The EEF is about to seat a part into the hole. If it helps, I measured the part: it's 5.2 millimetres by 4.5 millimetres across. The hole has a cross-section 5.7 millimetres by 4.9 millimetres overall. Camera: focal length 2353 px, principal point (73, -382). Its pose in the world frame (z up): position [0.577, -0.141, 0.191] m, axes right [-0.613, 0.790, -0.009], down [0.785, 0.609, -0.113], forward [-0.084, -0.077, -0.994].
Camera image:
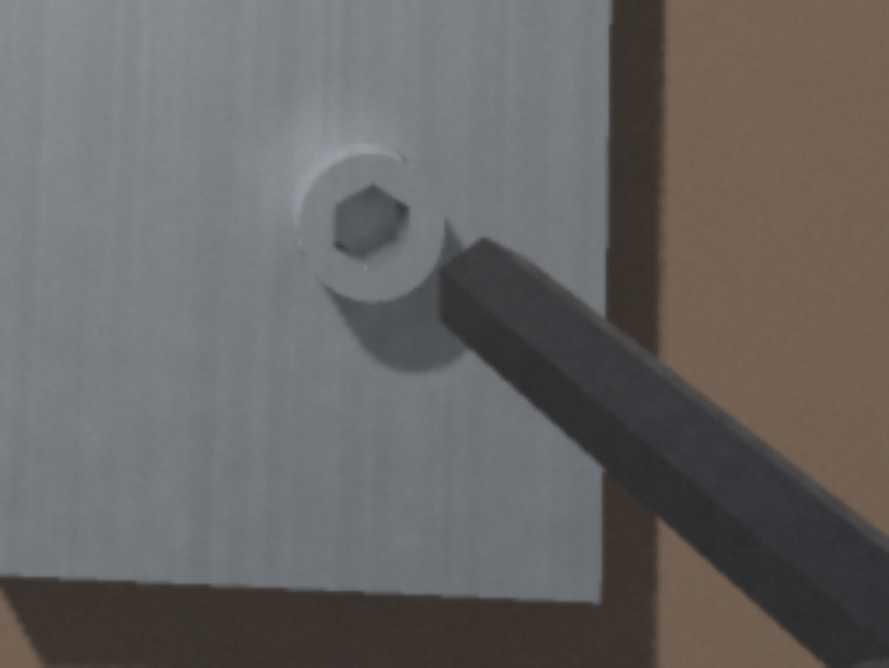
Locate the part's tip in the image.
(479, 286)
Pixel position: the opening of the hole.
(371, 227)
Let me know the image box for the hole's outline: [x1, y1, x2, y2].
[334, 186, 409, 268]
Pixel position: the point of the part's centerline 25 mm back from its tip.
(781, 537)
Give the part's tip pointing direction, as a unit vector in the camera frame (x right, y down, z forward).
[-0.29, -0.10, 0.95]
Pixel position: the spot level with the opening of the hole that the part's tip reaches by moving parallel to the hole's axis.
(368, 171)
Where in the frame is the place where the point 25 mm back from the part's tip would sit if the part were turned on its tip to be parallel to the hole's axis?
(589, 401)
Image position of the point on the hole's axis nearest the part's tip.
(484, 366)
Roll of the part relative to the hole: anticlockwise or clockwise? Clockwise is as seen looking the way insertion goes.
Anticlockwise
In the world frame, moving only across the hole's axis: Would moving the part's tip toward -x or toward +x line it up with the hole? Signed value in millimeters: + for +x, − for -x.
3
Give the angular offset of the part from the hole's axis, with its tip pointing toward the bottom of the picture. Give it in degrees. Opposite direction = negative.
-12
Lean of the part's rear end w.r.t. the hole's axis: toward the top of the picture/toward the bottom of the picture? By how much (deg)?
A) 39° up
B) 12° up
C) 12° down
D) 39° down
C
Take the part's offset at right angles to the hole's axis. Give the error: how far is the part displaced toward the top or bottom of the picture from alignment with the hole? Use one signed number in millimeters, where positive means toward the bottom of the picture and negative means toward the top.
-4 mm
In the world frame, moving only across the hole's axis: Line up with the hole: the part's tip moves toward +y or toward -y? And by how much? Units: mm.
+y, 2 mm
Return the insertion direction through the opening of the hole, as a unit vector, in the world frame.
[0.00, 0.00, -1.00]
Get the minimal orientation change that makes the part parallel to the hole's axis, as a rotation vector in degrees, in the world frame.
[21, 1, 0]
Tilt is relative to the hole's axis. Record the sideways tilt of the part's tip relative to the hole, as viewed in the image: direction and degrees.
Left, 17°
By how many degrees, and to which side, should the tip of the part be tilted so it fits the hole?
17° to the right
